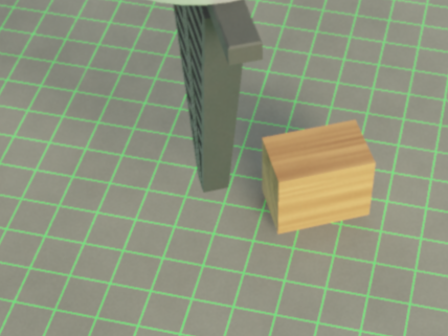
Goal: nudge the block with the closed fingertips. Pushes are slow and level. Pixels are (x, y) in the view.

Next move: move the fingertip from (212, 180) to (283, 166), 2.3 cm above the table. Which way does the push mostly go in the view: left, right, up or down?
right

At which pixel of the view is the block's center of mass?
(316, 177)

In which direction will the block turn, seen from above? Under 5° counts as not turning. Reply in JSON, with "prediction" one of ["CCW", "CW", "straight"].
{"prediction": "straight"}
